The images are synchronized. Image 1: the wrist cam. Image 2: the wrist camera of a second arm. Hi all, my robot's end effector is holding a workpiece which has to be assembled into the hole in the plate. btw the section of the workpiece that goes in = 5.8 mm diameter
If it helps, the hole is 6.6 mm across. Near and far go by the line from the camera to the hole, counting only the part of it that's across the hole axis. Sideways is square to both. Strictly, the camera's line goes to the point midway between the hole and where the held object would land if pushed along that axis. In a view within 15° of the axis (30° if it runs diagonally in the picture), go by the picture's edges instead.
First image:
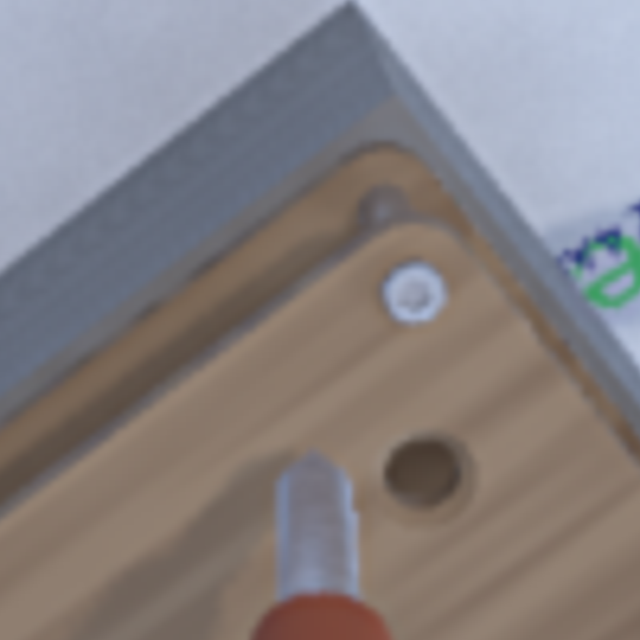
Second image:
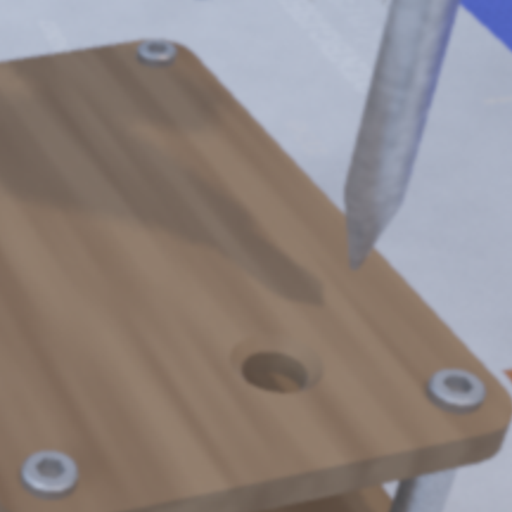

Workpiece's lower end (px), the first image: (313, 454)
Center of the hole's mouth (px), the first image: (423, 479)
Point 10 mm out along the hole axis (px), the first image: (436, 524)
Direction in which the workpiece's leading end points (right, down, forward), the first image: [0.05, -0.32, 0.95]
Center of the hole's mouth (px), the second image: (276, 362)
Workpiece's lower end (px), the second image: (354, 268)
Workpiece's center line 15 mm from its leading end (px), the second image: (388, 137)
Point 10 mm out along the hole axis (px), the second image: (294, 284)
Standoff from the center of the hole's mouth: 6.4 mm
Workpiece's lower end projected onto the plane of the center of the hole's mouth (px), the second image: (341, 317)
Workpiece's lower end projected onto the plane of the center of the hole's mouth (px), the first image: (308, 427)
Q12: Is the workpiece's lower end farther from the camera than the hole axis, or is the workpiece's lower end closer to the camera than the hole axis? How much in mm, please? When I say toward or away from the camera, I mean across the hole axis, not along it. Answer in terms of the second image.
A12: 9.7 mm farther
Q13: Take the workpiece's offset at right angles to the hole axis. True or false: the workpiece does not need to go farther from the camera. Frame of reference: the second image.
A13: True
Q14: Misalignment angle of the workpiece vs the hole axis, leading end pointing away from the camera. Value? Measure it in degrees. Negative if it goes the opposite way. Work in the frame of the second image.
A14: -2.8
